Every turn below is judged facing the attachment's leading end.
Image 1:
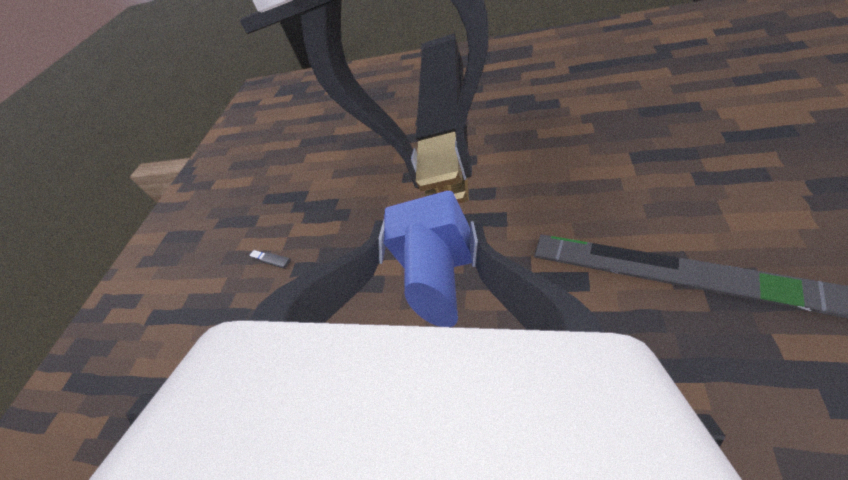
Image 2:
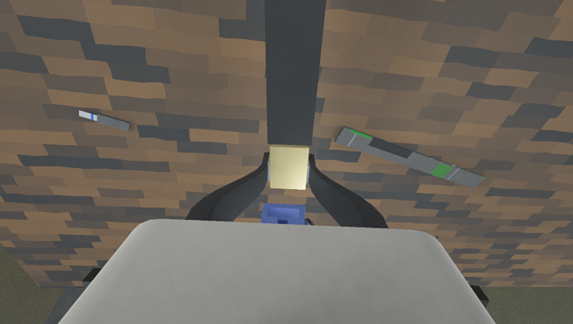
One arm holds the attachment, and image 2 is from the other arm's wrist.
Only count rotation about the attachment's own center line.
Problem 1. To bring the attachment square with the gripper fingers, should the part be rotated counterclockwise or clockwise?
counterclockwise
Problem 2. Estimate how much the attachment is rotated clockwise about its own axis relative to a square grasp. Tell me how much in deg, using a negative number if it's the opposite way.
21
